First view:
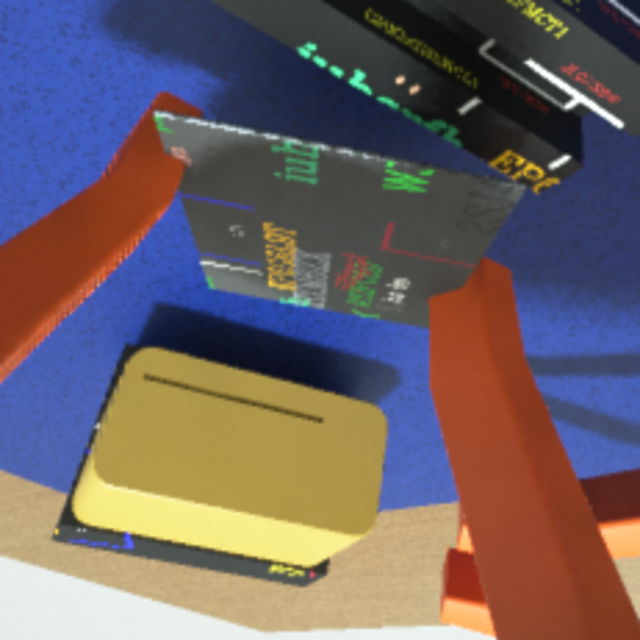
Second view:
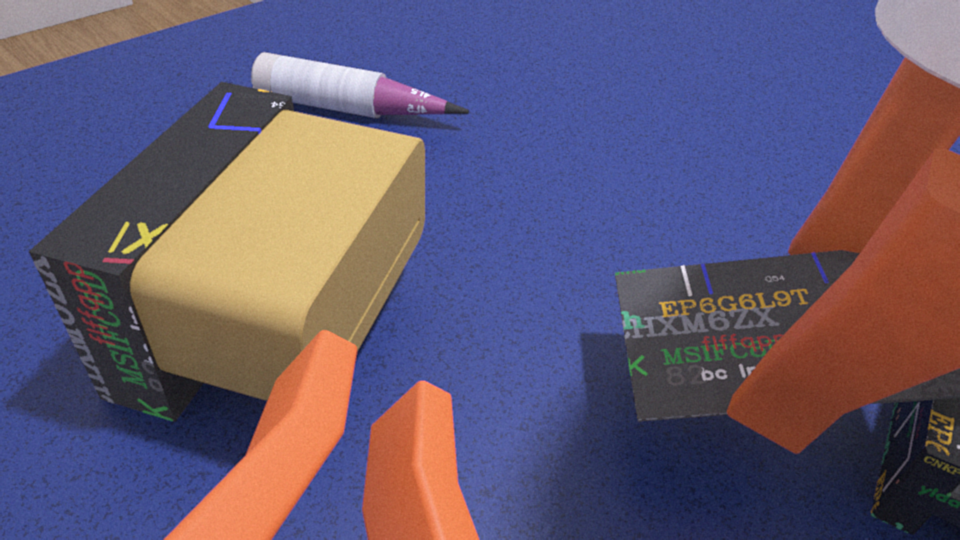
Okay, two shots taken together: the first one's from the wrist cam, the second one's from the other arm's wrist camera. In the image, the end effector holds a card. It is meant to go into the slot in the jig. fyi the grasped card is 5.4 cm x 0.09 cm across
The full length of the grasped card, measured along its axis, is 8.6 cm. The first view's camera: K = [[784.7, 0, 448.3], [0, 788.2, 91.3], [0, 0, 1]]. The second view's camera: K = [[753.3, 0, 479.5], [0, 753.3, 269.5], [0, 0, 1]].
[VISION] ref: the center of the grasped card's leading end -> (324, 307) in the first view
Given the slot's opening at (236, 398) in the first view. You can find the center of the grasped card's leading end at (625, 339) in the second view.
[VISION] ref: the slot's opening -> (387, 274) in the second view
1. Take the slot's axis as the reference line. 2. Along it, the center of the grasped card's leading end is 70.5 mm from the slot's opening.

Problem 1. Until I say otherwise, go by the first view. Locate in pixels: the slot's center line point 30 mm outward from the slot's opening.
(264, 362)
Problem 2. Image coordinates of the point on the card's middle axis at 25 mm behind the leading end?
(328, 276)
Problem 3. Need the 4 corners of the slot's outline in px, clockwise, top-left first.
(147, 373), (321, 417), (320, 422), (145, 379)
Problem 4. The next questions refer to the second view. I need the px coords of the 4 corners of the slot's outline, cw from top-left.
(418, 218), (418, 222), (349, 342), (349, 337)
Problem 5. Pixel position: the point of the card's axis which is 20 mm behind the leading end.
(700, 333)
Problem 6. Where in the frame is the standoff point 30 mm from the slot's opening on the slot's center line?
(485, 299)
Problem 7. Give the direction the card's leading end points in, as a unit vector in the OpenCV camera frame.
[-0.99, 0.10, 0.13]
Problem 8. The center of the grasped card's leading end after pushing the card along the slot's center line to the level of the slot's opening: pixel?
(383, 279)
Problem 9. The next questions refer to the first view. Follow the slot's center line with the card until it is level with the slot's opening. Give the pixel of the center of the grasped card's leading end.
(245, 404)
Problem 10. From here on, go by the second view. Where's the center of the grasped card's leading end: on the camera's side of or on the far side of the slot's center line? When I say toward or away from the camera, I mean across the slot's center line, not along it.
camera's side
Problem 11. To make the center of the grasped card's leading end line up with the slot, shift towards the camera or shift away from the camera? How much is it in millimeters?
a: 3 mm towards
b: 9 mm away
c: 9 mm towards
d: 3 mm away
d
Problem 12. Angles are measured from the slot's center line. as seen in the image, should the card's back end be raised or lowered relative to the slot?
it should be lowered.
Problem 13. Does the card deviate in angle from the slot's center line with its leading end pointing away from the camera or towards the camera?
towards
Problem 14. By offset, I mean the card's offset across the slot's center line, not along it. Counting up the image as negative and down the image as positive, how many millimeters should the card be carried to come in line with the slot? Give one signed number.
-2 mm
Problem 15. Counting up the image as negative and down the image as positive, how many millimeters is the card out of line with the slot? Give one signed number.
+2 mm
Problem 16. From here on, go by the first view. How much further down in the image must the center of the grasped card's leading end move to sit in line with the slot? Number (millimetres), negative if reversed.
-1
